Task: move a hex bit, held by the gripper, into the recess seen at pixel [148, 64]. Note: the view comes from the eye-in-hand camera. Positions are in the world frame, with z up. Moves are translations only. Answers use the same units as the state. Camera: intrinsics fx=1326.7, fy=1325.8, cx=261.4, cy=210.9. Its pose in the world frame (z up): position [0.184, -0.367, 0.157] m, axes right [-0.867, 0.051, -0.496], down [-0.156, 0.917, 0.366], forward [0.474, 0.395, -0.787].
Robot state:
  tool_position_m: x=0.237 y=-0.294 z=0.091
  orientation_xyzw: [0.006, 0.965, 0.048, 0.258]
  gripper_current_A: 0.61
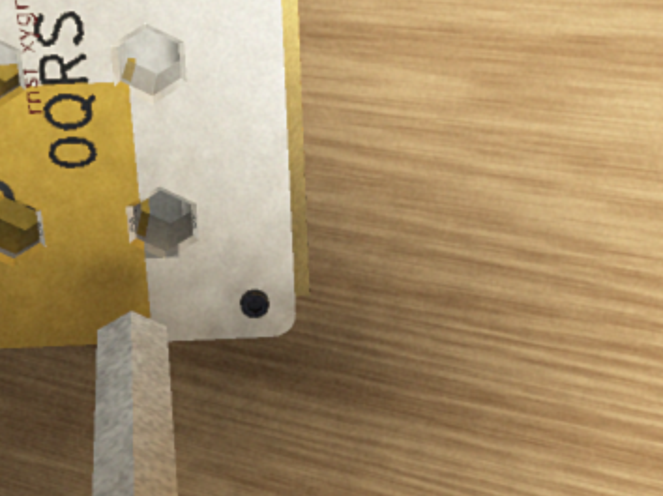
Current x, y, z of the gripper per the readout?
x=0.237 y=-0.294 z=0.091
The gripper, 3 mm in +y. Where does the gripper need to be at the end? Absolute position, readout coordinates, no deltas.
x=0.237 y=-0.291 z=0.091
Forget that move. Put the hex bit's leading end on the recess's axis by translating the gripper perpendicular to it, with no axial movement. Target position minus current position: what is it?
x=0.000 y=-0.020 z=0.000
